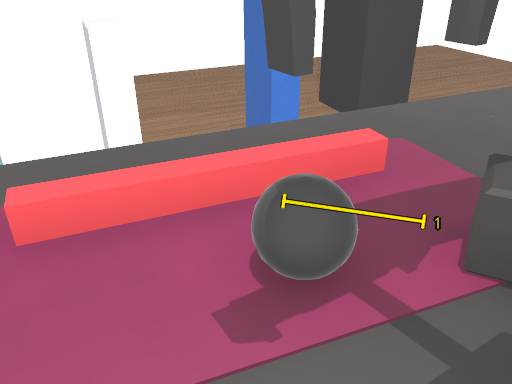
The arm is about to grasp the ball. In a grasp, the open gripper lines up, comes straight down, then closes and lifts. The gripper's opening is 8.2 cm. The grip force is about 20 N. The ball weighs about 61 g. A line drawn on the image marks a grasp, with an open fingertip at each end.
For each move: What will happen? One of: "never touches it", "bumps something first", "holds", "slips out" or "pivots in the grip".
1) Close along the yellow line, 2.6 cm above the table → bumps something first
